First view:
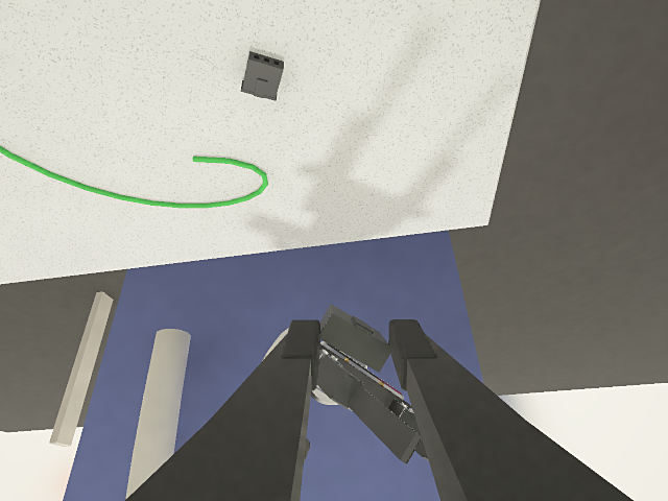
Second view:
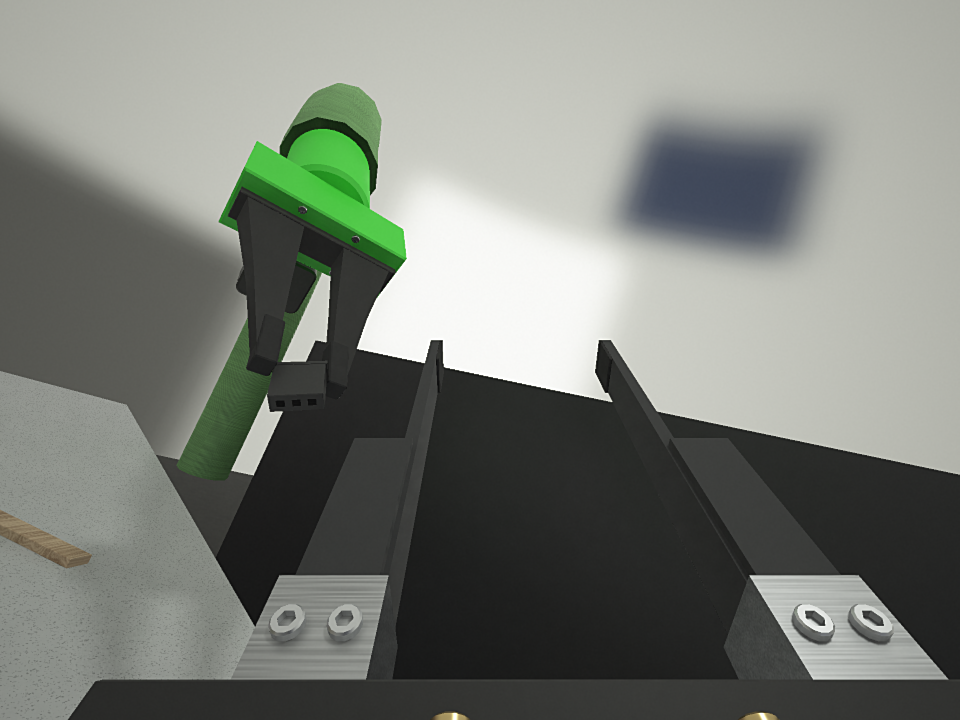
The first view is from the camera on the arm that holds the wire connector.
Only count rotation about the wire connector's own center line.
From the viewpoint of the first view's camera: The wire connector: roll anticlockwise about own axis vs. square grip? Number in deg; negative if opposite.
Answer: -30
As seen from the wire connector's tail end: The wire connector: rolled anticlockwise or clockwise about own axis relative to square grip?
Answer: Clockwise
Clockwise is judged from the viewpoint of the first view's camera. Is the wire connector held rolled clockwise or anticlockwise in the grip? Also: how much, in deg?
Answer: Clockwise, 30 degrees
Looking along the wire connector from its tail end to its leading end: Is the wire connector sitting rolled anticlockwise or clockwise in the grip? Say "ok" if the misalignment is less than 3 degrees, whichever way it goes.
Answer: Clockwise
